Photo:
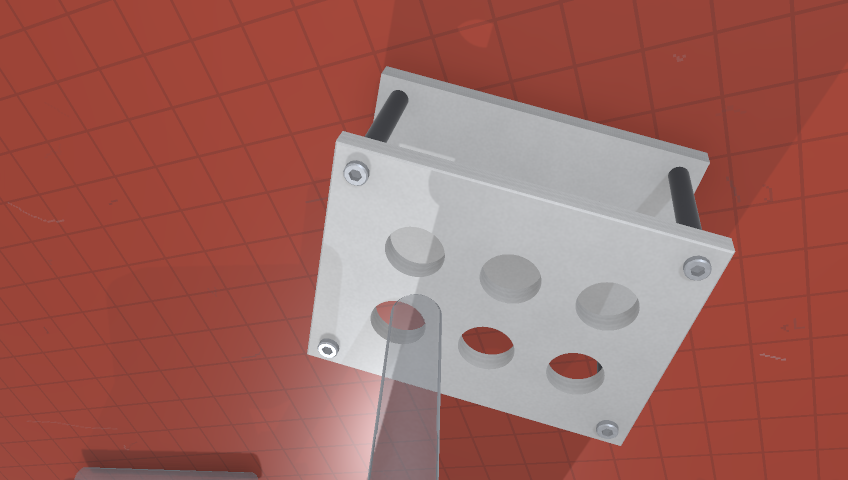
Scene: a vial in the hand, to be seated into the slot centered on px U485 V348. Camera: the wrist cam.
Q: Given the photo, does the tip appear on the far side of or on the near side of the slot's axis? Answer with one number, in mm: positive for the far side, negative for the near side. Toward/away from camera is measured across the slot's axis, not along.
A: -18.2
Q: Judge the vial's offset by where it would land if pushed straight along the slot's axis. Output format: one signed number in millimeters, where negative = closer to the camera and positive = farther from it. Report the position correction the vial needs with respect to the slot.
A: 18.2
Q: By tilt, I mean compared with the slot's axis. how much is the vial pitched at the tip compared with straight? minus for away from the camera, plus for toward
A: -9°
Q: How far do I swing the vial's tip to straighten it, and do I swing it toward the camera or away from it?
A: 9°, toward the camera
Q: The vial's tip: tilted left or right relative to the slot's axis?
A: Left
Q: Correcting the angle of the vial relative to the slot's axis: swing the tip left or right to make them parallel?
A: Right
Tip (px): (416,313)
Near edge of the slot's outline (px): (491,327)
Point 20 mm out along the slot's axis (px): (474,411)
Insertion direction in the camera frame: [0.20, -0.56, 0.81]
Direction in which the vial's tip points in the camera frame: [0.03, -0.46, 0.89]
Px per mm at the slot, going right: 4.2
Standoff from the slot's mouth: 14.3 mm
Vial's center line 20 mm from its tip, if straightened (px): (394,383)
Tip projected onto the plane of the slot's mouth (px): (429,272)
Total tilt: 12 degrees
